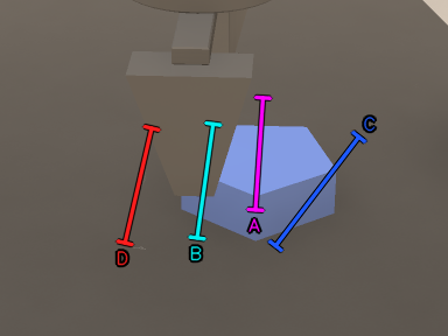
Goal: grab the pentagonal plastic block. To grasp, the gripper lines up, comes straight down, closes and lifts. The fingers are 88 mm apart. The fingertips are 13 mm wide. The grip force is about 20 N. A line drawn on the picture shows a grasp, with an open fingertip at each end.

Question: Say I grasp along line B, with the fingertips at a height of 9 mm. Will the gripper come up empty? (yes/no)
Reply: no
